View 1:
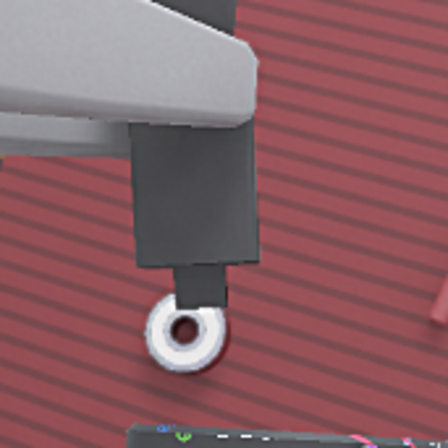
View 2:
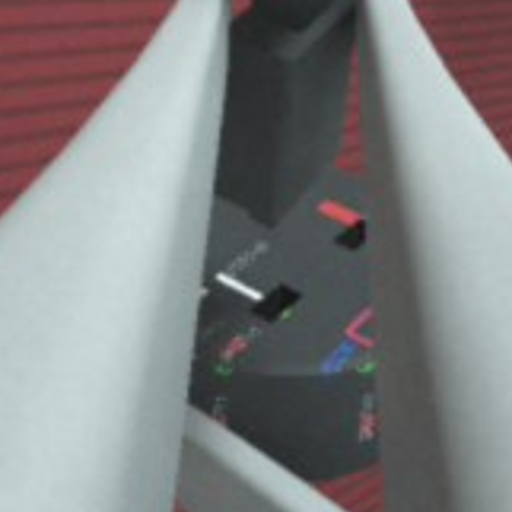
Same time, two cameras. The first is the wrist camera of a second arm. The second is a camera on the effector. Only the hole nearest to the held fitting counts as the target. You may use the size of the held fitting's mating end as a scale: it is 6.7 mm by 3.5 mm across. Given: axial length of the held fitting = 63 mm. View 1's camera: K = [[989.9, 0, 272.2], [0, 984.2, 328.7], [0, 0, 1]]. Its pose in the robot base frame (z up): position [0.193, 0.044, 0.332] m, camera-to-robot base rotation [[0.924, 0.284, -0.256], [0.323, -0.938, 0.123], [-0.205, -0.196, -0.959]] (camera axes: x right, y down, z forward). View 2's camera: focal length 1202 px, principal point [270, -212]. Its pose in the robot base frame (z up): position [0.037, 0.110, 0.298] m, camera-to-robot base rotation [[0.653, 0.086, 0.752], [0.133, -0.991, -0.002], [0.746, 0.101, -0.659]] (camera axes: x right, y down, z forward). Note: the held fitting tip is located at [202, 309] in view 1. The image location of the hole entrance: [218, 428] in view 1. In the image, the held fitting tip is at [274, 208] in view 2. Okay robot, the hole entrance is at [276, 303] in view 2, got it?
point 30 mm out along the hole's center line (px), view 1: [232, 207]
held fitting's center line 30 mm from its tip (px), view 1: [190, 83]
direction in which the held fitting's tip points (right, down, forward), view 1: [0.05, 1.00, 0.02]
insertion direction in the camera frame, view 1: [-0.06, 0.99, -0.11]
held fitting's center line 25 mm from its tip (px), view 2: [291, 33]
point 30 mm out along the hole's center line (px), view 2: [280, 86]
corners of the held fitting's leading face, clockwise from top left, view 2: [276, 186], [301, 198], [272, 231], [247, 218]
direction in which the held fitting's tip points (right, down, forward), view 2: [-0.07, 0.92, 0.39]
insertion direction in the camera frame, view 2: [-0.02, 0.97, 0.25]
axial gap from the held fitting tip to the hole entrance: 0.016 m
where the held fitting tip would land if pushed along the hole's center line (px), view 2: [272, 320]
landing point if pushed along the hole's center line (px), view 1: [194, 427]
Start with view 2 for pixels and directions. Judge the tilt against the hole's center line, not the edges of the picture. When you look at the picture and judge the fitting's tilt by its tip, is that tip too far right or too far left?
The tip is too far left.
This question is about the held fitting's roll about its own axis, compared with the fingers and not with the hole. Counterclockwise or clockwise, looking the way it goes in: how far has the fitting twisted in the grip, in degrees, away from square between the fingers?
clockwise, 30 degrees
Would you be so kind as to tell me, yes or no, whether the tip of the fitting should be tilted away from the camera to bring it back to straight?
No
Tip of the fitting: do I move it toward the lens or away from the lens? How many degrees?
Toward the lens, 9°
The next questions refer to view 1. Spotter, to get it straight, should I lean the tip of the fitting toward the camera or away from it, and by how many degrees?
Toward the camera, 7°
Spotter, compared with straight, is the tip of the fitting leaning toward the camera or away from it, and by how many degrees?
Away from the camera, 7°
